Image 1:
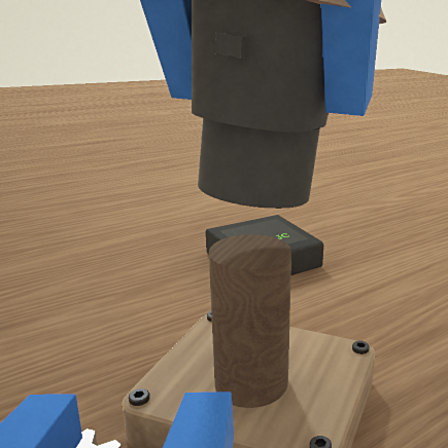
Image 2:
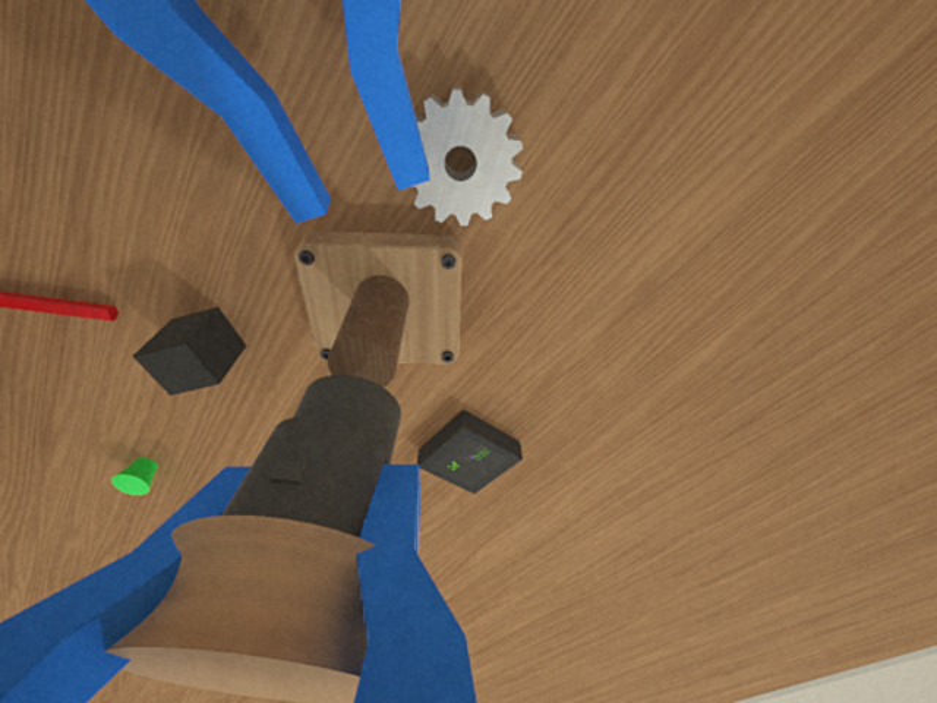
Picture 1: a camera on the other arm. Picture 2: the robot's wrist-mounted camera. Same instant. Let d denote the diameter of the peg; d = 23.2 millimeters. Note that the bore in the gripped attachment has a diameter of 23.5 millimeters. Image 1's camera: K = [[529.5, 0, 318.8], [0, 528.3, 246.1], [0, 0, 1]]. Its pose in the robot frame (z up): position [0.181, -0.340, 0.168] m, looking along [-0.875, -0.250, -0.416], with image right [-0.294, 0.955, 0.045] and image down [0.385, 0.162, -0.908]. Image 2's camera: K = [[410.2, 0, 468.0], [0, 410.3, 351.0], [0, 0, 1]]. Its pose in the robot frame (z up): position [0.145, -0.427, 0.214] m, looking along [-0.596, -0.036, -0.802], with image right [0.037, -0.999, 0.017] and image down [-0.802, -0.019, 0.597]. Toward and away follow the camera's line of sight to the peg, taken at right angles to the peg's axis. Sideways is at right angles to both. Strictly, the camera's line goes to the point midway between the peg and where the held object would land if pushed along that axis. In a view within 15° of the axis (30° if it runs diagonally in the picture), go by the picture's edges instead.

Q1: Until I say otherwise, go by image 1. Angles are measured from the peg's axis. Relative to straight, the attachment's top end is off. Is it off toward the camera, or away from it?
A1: away

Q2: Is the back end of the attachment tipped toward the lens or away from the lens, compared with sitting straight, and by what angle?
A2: Away from the lens, 4°

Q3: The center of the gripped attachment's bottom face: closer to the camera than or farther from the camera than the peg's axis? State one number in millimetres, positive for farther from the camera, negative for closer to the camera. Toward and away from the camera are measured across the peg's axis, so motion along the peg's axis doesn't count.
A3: 3.0

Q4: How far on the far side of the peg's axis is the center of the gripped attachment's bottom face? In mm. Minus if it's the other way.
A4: 3.0

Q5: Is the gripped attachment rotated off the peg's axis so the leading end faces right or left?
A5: left

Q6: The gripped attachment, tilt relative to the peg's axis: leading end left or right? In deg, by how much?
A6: 7° left
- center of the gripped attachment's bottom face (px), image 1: (254,192)
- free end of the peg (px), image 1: (250,250)
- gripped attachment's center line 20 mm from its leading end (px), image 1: (262,118)
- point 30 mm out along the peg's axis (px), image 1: (249,146)
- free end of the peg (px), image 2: (361,366)
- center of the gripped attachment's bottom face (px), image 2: (353,407)
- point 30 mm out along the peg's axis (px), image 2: (341,432)
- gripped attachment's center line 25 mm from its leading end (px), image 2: (328,479)
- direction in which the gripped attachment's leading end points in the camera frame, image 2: [0.07, -0.68, 0.73]
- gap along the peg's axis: 16.5 mm
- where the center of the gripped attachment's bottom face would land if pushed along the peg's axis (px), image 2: (363,373)
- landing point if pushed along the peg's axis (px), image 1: (254,246)

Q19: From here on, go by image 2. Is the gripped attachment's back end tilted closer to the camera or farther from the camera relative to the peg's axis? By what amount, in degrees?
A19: 8° farther
